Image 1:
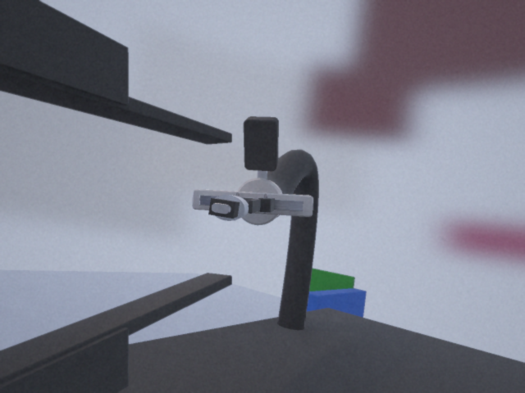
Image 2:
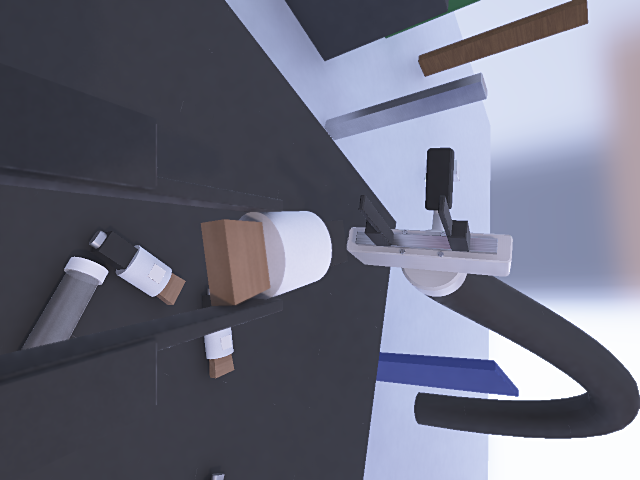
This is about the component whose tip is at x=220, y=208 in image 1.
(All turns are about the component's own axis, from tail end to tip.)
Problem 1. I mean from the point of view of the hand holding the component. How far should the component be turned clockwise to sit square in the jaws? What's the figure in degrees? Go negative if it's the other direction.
6

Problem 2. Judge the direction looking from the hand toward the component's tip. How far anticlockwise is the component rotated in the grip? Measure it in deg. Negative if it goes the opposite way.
6

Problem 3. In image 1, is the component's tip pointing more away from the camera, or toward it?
toward

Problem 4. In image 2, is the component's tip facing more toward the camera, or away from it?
away

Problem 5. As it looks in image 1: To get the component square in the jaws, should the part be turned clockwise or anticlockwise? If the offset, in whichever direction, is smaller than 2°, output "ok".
anticlockwise
